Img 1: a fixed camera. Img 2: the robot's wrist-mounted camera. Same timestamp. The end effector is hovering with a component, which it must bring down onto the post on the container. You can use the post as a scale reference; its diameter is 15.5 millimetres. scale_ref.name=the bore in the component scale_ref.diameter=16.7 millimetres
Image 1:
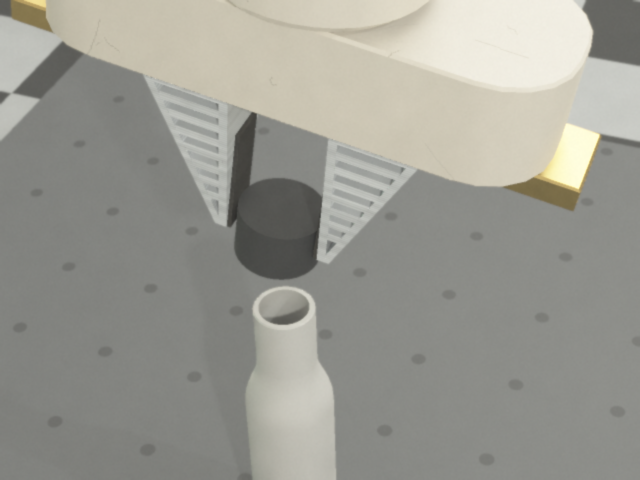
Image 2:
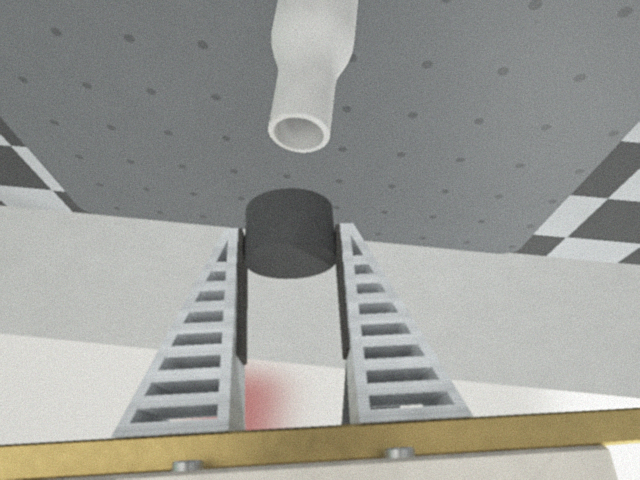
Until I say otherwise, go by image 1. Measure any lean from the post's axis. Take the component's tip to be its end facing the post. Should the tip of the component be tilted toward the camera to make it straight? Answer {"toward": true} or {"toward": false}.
{"toward": true}
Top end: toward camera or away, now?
toward
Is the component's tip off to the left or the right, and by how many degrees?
The left, 7.9°
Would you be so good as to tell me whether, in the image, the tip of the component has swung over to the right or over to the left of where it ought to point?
It has swung 7.9° over to the left.
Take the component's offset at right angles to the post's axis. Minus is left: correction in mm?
1 mm
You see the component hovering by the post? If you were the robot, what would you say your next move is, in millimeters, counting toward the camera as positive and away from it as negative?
-2 mm
